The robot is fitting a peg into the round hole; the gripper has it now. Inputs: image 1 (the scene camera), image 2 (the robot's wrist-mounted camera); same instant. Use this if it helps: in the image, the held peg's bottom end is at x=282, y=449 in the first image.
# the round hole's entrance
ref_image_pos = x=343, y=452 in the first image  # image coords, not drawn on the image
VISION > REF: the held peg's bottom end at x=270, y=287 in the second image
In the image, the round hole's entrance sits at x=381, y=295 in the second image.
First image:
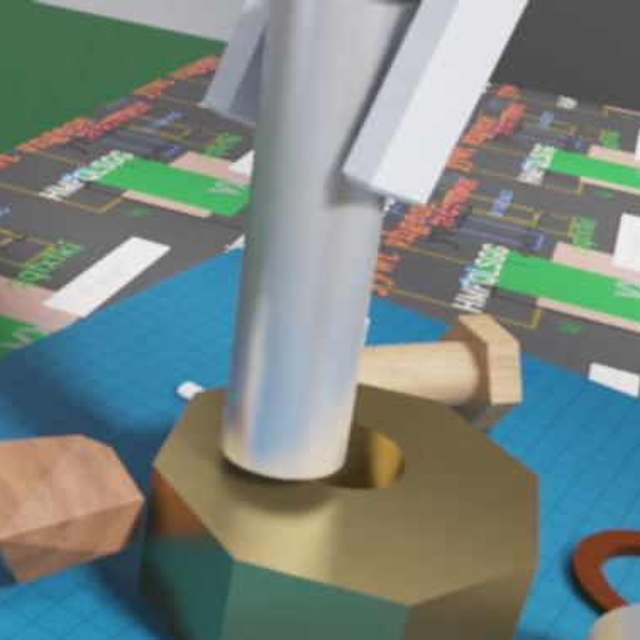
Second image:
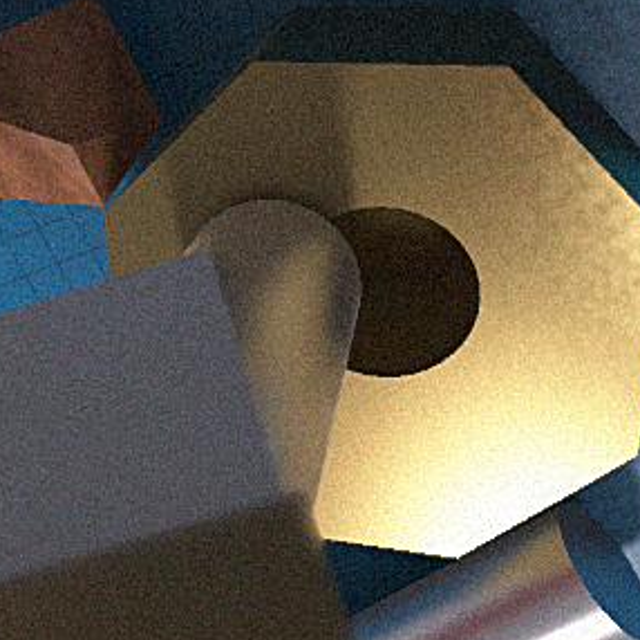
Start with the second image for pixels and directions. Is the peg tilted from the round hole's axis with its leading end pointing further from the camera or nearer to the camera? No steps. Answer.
Further

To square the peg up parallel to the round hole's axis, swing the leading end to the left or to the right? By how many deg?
0 deg

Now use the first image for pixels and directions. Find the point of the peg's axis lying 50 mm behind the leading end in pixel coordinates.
x=309, y=248

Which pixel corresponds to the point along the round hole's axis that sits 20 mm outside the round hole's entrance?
x=358, y=383

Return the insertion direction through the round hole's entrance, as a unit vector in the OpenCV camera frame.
[-0.11, 0.86, 0.50]

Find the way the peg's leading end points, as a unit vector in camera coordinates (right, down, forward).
[-0.09, 0.92, 0.39]

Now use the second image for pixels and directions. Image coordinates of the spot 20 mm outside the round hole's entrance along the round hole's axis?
x=367, y=353

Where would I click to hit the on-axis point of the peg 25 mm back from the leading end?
x=244, y=341

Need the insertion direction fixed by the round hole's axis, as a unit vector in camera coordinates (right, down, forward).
[0.30, -0.47, 0.83]

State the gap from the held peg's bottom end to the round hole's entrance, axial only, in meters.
0.004 m

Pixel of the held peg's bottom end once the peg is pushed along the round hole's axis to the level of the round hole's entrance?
x=274, y=277

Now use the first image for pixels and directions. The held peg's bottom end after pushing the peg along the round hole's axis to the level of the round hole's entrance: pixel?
x=280, y=463
